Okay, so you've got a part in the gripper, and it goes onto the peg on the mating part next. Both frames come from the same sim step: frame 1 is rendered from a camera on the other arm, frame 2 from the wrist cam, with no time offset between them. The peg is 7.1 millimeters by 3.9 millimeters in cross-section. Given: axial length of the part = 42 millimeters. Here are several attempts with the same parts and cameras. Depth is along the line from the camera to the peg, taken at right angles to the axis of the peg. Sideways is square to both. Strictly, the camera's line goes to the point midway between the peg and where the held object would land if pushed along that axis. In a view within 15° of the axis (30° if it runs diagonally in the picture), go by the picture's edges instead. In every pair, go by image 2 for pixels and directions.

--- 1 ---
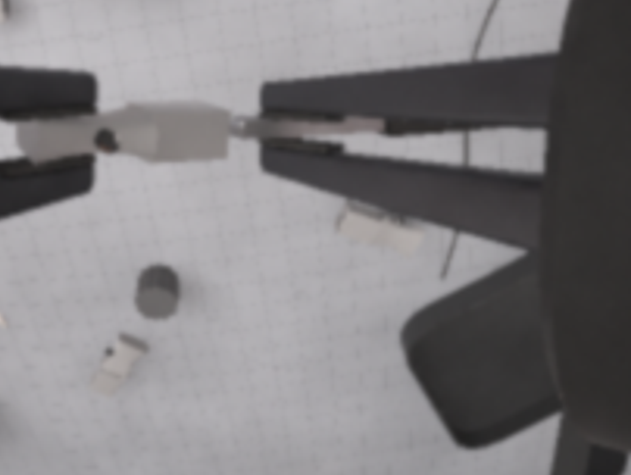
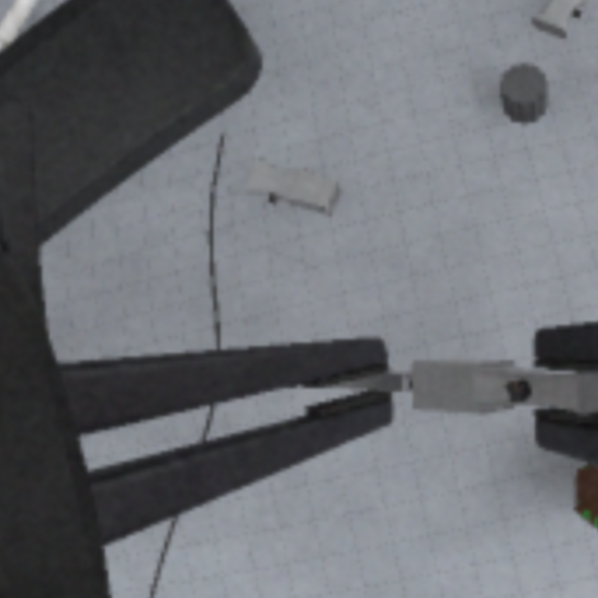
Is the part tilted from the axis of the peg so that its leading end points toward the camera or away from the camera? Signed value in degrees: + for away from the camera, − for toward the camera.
0.0
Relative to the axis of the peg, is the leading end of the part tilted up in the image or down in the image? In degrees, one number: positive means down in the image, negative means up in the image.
0.0
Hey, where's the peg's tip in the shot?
(415, 382)
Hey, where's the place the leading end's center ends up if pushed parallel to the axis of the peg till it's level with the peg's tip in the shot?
(415, 382)
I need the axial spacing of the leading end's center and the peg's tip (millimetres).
4

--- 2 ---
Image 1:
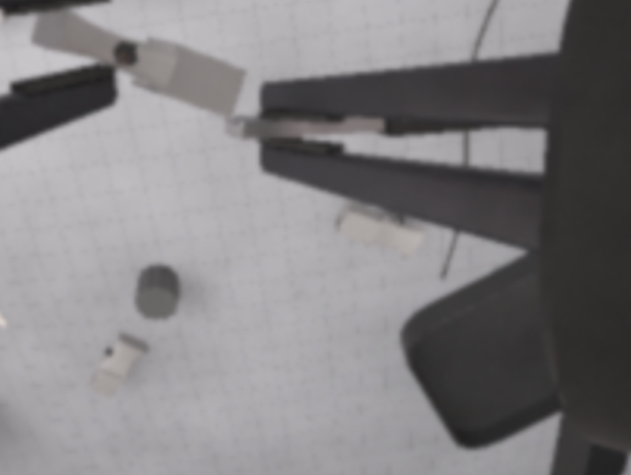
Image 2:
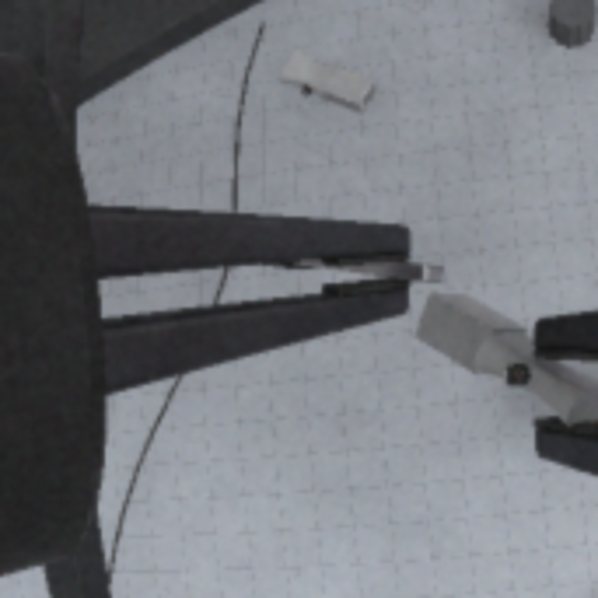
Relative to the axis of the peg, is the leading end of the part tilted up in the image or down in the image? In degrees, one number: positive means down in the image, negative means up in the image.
-17.2
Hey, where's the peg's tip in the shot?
(436, 274)
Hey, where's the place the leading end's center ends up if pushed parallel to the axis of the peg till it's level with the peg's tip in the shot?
(430, 312)
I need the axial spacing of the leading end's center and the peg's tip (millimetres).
3

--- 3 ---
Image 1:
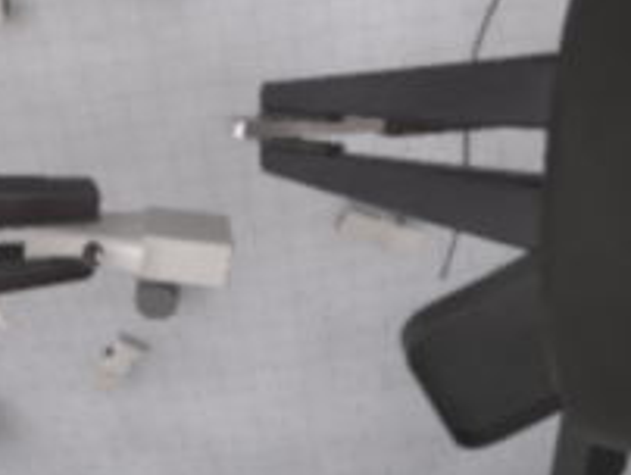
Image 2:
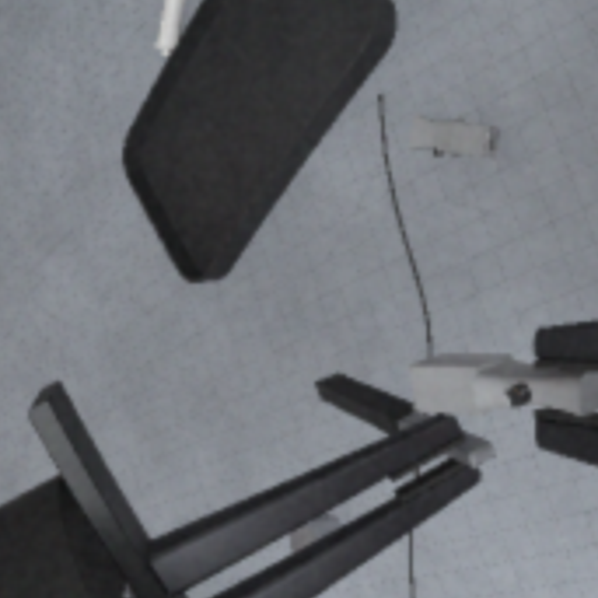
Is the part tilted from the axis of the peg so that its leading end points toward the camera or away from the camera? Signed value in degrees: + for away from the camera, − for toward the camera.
-22.4
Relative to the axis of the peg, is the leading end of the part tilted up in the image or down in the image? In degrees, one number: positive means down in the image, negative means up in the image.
13.7
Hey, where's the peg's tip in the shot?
(484, 455)
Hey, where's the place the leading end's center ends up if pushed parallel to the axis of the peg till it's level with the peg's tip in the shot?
(421, 378)
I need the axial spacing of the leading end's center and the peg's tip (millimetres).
5

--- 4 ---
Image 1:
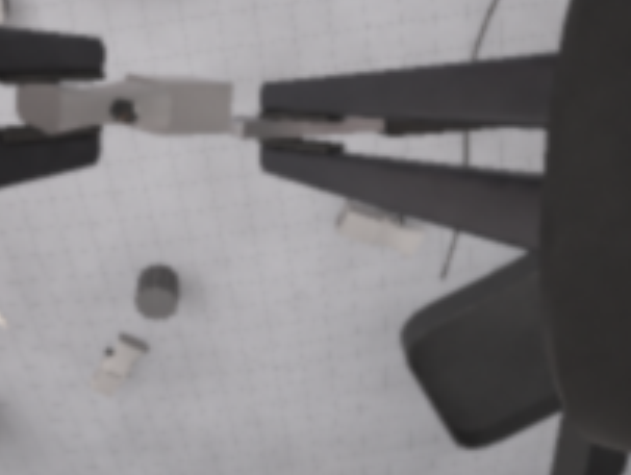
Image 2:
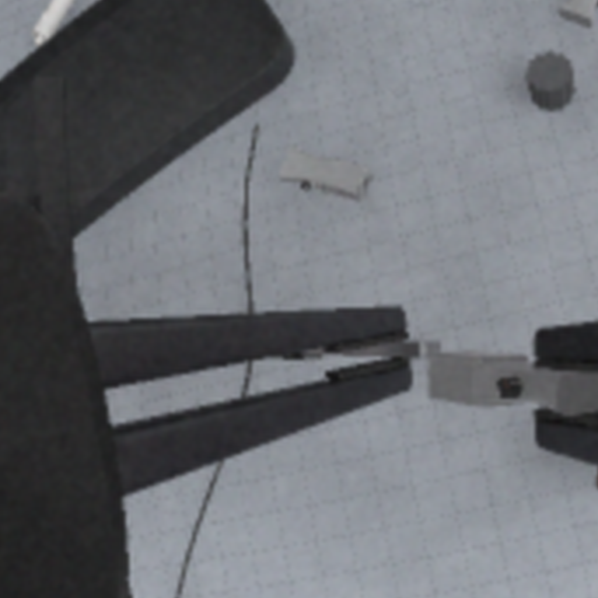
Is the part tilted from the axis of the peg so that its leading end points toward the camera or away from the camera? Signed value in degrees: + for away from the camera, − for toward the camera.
11.2
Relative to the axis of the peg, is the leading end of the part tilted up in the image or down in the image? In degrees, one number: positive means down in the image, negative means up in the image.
-3.1
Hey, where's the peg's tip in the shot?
(433, 349)
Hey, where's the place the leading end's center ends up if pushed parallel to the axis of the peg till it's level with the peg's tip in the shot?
(432, 373)
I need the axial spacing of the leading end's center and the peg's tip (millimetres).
6

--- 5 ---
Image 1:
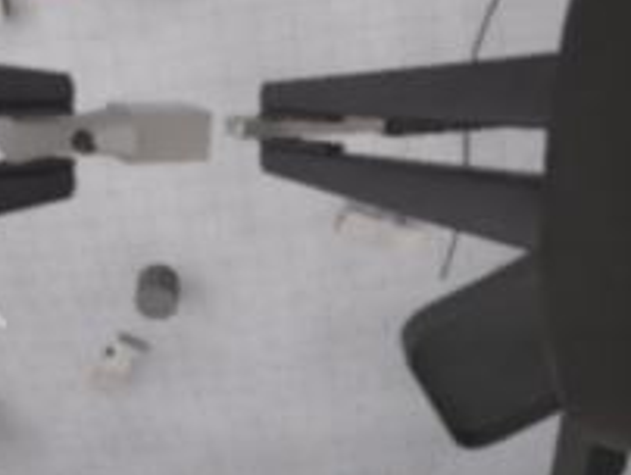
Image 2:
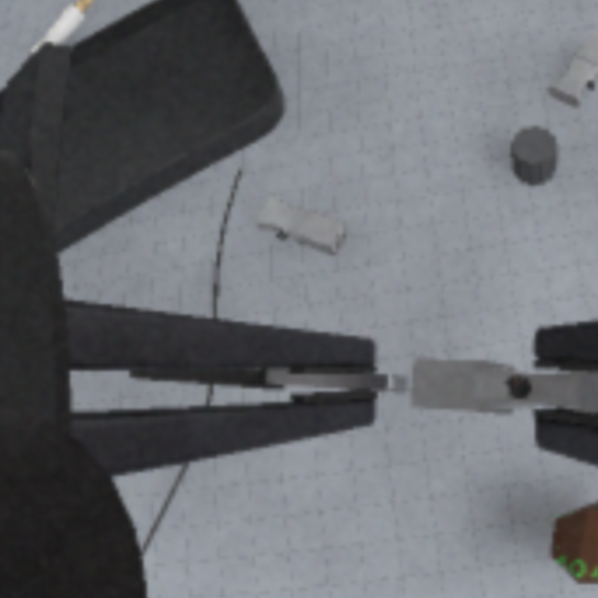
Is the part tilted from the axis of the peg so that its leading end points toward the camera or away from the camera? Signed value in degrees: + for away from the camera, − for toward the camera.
0.0
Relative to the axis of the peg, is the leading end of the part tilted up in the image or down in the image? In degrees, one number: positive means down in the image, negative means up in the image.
0.0
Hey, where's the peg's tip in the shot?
(400, 383)
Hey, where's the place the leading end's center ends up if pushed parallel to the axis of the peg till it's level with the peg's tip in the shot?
(400, 383)
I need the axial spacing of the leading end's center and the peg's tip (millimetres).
9

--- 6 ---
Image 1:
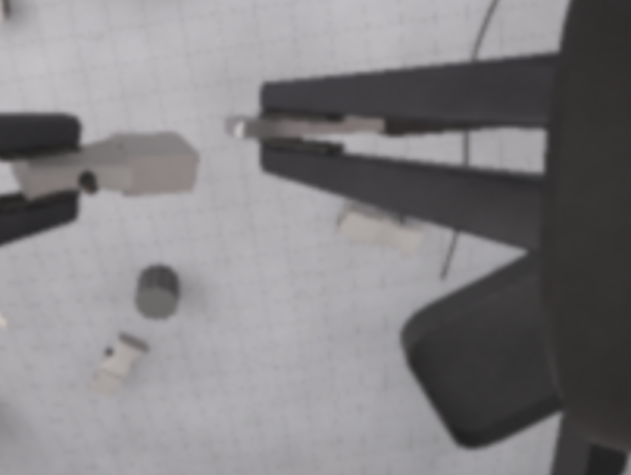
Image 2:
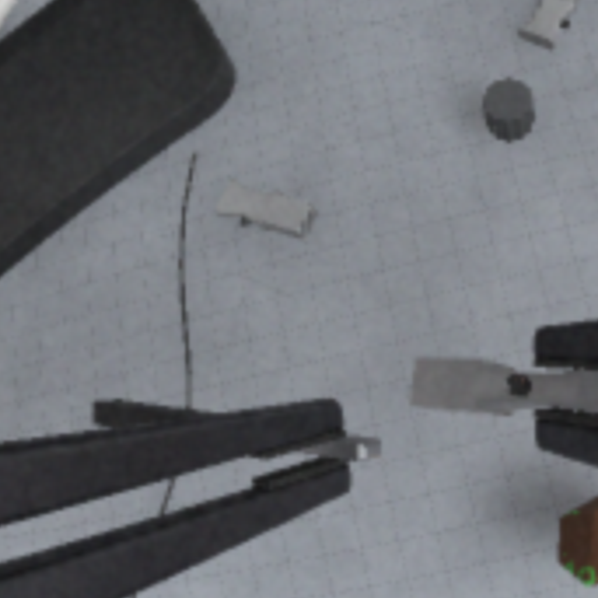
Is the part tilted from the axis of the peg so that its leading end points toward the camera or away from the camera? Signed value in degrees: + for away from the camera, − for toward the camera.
0.0
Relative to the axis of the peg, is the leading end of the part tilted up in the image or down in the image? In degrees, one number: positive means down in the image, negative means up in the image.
0.0
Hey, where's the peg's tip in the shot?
(373, 450)
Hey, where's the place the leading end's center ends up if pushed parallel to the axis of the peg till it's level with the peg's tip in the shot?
(428, 385)
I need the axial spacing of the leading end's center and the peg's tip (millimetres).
1
